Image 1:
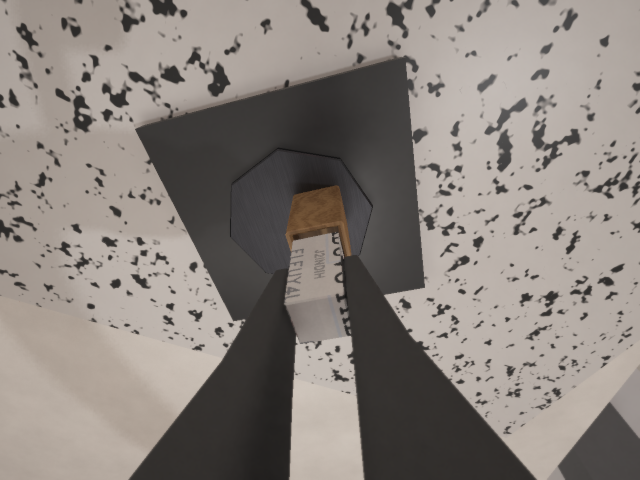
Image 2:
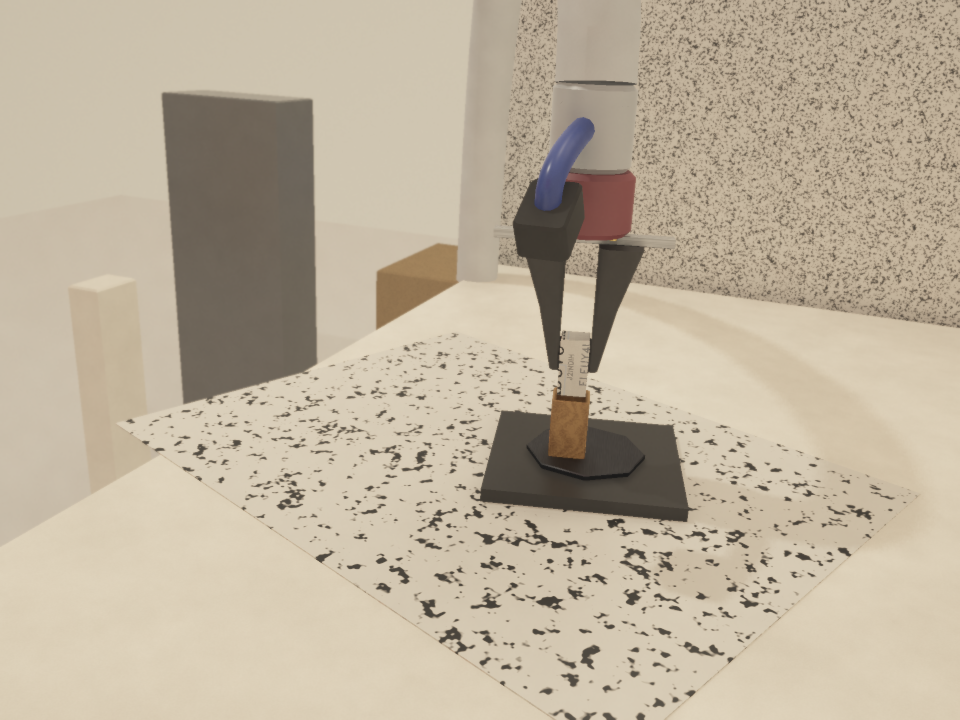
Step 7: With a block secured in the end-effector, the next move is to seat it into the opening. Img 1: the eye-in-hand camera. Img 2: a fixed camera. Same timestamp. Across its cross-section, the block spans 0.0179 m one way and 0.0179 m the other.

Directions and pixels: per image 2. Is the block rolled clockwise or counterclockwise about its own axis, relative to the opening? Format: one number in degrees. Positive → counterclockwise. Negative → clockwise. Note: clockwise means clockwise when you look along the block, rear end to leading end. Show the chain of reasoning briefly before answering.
Across its leading end, its midline runs from [558, 390] to [584, 392]
Matched to the opening, that would run from [558, 390] to [584, 392]
So it's rolled about 0°
Answer: 0
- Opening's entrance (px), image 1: [320, 251]
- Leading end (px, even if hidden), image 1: [320, 254]
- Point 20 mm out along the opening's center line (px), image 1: [319, 281]
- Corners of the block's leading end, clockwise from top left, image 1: [294, 241], [336, 232], [345, 267], [305, 274]
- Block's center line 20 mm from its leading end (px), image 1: [320, 285]
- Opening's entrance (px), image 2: [571, 395]
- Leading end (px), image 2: [571, 391]
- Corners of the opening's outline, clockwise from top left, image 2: [557, 388], [586, 391], [585, 401], [556, 399]
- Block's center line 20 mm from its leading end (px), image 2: [573, 361]
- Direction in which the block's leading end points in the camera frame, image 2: [-0.04, 0.94, 0.33]
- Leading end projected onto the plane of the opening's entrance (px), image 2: [571, 395]
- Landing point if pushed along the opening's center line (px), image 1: [320, 250]
